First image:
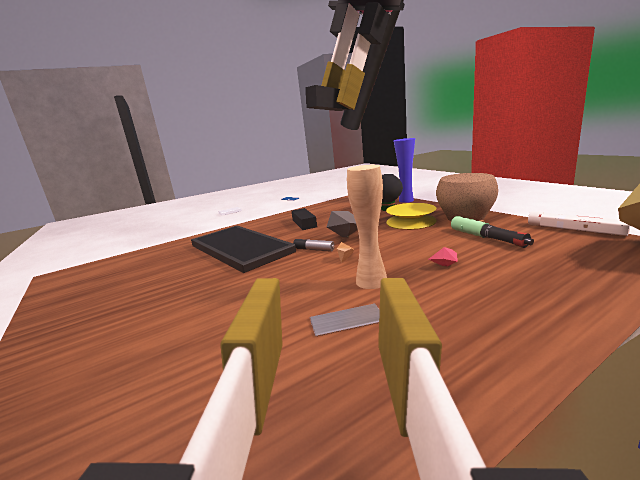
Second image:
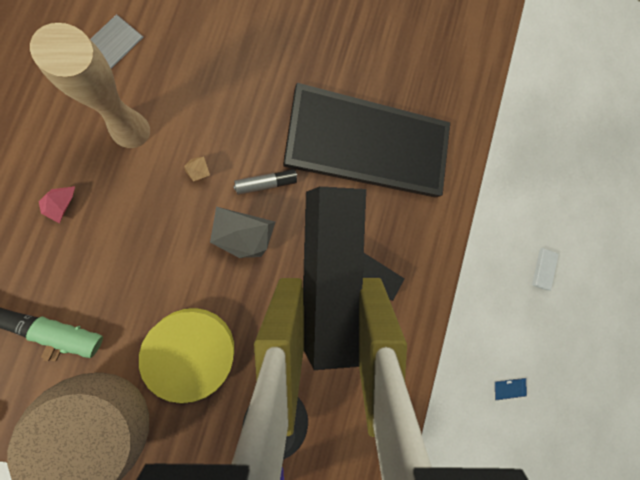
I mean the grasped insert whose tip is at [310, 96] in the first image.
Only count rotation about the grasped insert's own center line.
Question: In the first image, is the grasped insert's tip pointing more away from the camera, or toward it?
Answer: toward
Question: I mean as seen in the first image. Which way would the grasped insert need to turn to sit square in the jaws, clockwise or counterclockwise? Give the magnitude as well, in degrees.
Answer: clockwise, 16°
